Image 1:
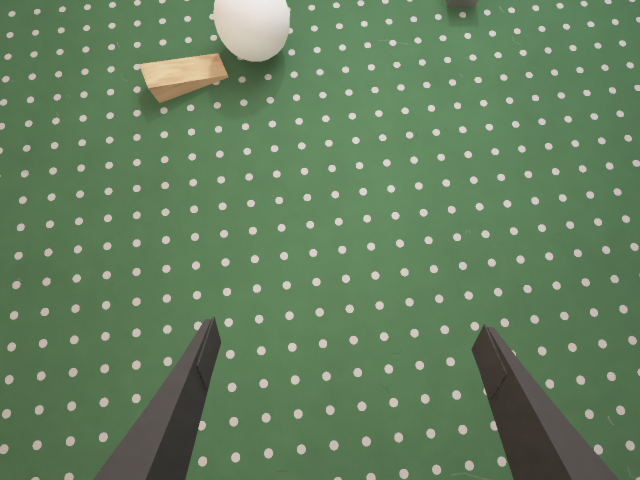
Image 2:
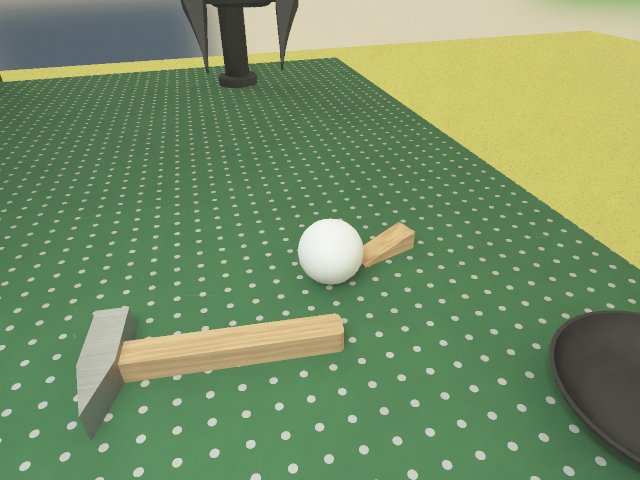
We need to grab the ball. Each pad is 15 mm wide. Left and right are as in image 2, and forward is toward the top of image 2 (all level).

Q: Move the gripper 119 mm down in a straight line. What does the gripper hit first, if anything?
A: Nothing
